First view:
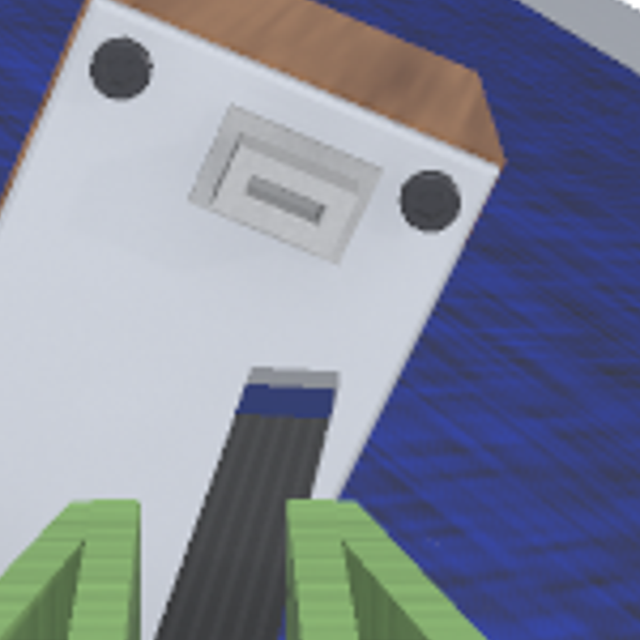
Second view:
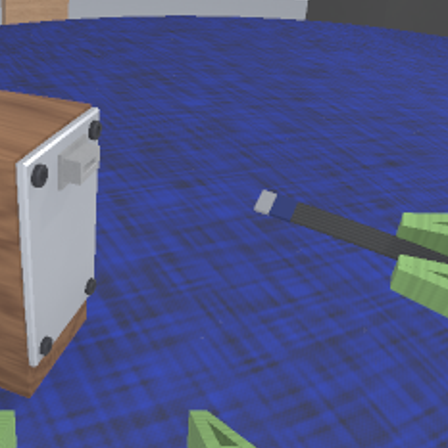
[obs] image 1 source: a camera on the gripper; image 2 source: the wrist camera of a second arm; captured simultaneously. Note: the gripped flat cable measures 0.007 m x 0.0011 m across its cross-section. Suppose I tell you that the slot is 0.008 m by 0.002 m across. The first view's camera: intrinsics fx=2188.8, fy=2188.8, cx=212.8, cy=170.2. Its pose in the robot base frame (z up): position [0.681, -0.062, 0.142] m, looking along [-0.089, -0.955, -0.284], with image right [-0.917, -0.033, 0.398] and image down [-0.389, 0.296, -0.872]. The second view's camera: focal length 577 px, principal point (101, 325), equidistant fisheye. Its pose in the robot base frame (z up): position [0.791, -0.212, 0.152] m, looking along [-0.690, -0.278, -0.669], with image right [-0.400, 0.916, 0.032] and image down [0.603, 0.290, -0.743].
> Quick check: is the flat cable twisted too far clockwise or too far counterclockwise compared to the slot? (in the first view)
counterclockwise
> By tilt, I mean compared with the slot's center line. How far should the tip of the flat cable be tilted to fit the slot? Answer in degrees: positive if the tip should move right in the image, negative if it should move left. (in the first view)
-6°
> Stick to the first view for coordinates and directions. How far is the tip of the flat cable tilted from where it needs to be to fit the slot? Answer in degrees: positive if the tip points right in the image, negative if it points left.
+6°
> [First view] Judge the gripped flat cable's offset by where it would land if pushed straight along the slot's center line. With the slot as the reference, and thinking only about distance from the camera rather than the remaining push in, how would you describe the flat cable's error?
Closer to the camera than the target
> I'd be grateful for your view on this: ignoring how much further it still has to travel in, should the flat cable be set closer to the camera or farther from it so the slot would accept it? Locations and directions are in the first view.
farther
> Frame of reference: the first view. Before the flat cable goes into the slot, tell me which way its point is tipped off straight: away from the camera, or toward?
Away
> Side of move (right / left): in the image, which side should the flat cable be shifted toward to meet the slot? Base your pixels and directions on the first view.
Left
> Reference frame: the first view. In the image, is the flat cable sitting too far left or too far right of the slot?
Right
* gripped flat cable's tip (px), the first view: (295, 376)
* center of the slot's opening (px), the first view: (284, 201)
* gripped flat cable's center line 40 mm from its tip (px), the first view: (230, 591)
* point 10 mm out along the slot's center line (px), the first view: (284, 233)
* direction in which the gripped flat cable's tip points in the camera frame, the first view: [0.14, -0.24, 0.96]
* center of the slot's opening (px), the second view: (90, 165)
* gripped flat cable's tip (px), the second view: (258, 200)
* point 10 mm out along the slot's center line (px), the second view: (122, 172)
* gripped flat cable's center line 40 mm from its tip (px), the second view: (401, 250)
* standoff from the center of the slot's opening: 0.049 m
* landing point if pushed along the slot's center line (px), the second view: (91, 159)
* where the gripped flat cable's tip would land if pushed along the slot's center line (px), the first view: (295, 190)
